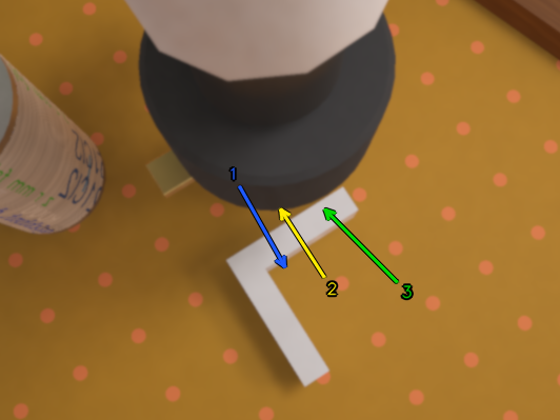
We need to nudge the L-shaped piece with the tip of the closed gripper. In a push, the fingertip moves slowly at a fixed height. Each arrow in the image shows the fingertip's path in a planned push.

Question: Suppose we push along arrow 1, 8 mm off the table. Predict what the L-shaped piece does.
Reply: It slides along with almost no turn.
